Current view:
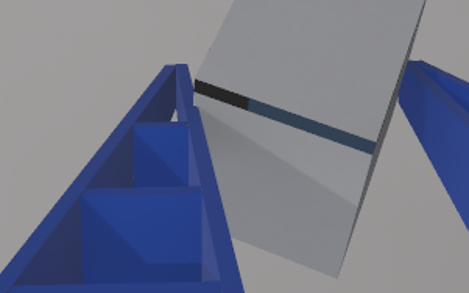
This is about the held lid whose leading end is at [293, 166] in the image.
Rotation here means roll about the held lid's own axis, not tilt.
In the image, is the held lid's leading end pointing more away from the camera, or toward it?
away
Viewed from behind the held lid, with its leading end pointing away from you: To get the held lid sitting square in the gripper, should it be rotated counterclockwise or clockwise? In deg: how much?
25.2° counterclockwise
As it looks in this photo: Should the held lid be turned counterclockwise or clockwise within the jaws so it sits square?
counterclockwise
